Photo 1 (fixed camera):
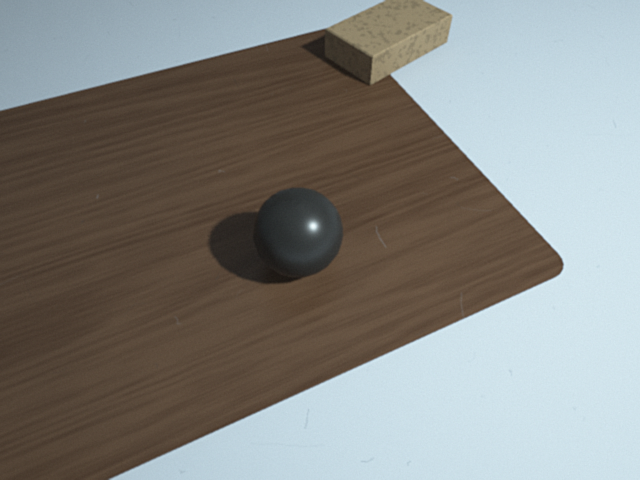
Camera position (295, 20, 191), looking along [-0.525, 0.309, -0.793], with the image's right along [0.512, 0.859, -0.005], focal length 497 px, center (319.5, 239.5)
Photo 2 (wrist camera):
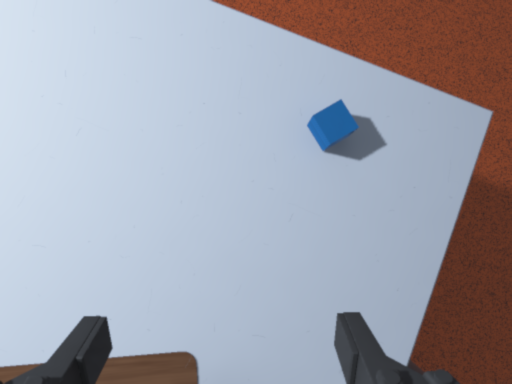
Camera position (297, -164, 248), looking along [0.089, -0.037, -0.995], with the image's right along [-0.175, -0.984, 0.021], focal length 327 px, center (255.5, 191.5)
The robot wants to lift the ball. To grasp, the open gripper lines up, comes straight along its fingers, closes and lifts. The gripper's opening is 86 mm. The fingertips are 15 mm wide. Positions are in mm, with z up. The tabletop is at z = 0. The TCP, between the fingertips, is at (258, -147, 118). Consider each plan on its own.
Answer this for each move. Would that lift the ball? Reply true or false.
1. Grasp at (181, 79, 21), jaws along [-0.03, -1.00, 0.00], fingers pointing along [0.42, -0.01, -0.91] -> true
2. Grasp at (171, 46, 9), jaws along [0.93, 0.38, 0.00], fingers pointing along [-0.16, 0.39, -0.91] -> false
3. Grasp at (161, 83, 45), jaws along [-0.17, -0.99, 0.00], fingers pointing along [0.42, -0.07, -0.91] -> false
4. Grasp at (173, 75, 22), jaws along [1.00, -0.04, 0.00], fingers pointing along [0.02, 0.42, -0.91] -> true
